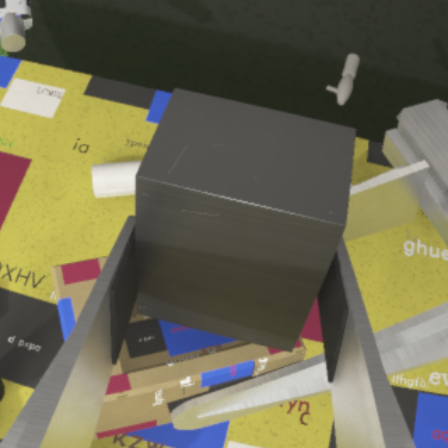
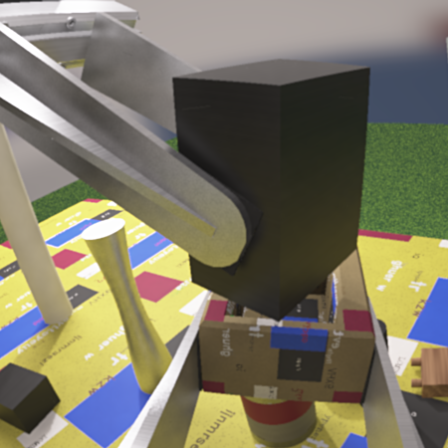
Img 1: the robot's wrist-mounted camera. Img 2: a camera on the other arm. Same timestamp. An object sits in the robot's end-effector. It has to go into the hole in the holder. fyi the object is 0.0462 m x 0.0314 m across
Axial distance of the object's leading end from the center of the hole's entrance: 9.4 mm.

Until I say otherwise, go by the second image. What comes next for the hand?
Tilt the object's tail end 2° right, pivoting on its leading end. Roll it 31° counterclockwise, as seen from its tail end. Move the object 0.0030 m right and 0.0100 m to the far side. Then guide it straight in.
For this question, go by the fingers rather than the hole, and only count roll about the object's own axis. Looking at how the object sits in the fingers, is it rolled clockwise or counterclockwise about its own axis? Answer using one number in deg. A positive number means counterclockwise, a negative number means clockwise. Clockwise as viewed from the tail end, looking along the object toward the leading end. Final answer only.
-9
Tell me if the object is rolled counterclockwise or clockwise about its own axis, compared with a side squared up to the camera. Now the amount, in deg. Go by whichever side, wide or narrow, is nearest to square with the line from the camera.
Clockwise, 34°
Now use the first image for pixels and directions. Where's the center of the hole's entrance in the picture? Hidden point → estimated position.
[190, 306]
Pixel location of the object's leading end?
[225, 289]
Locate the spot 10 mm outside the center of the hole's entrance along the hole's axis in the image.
[191, 288]
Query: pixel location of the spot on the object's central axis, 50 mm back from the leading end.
[248, 178]
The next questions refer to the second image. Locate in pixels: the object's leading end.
[279, 265]
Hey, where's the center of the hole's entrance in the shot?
[288, 274]
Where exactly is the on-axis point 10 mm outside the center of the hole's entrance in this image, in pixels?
[289, 248]
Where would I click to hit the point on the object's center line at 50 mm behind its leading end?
[279, 104]
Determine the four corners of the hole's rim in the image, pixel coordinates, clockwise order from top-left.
[249, 239], [331, 244], [338, 319], [231, 311]
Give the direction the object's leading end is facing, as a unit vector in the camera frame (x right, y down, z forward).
[0.02, 0.88, 0.48]
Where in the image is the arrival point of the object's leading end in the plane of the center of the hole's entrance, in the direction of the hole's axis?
[277, 290]
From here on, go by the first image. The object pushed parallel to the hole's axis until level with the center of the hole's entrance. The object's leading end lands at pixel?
[223, 306]
